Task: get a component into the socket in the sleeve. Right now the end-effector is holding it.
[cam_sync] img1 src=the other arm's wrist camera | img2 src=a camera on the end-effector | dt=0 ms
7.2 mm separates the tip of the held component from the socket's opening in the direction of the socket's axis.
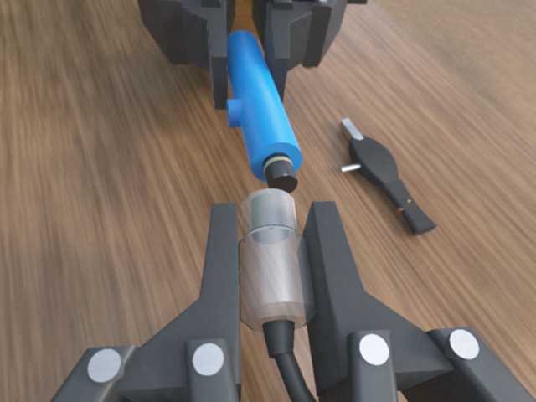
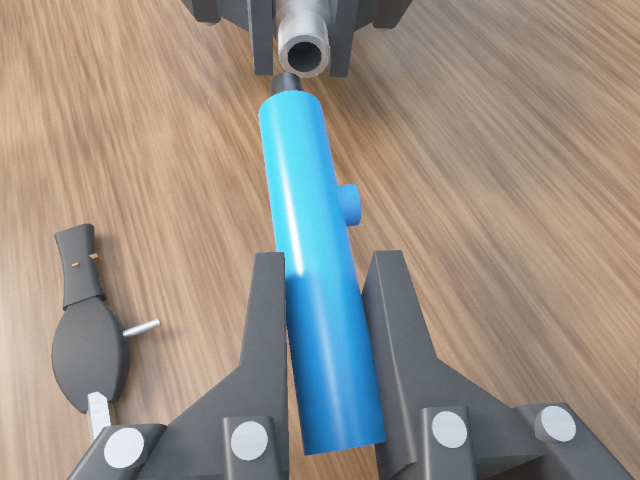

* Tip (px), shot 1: (283, 185)
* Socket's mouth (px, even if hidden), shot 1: (268, 203)
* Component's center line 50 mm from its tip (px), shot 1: (252, 88)
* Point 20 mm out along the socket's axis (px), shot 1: (262, 144)
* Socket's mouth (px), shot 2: (304, 57)
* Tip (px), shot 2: (285, 84)
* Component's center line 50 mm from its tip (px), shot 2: (318, 276)
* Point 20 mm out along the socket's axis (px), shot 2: (308, 112)
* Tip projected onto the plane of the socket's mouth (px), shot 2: (284, 65)
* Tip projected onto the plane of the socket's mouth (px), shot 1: (286, 208)
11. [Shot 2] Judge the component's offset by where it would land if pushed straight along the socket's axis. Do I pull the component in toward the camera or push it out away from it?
Pull it in toward the camera, 2.2 mm.
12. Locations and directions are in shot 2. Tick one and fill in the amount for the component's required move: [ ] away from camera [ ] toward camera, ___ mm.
Toward camera, 2.2 mm
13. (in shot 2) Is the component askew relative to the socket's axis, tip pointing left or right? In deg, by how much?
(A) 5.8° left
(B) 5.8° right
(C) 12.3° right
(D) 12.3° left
A
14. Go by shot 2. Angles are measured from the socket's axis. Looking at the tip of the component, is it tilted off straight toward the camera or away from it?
Toward
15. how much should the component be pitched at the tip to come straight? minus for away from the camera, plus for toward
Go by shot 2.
-8.5°
